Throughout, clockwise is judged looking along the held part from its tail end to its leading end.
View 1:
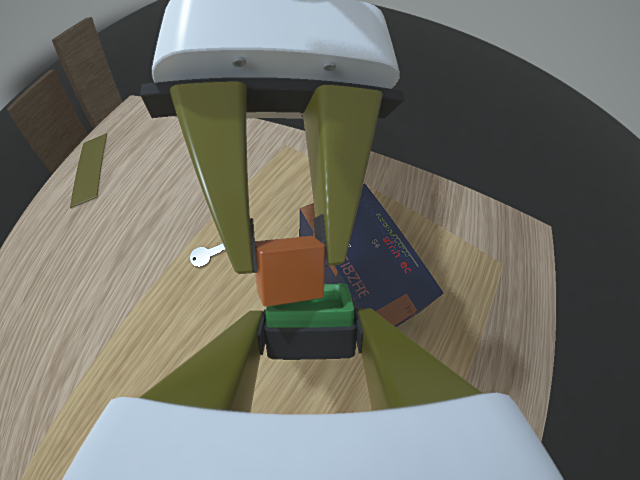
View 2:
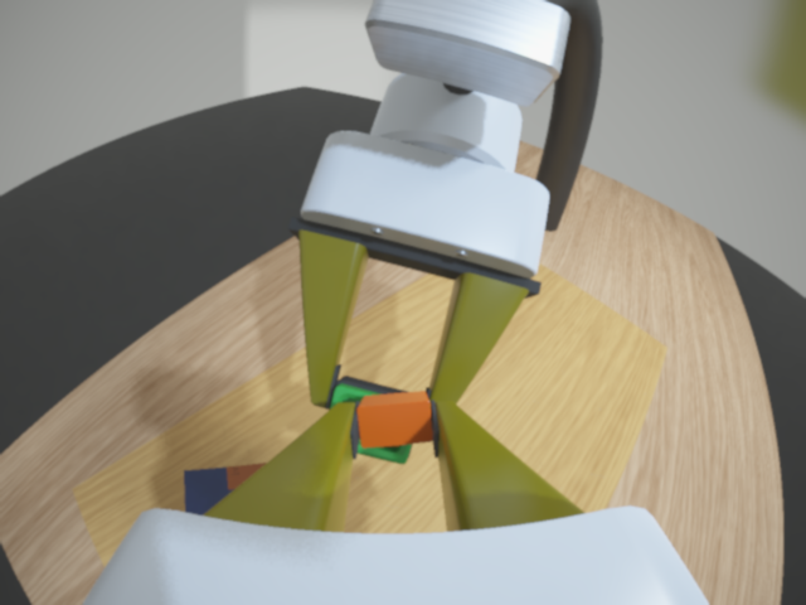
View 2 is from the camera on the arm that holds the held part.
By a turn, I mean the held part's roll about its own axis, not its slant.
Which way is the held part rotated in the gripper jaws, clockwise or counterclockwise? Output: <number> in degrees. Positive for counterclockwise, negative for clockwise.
4
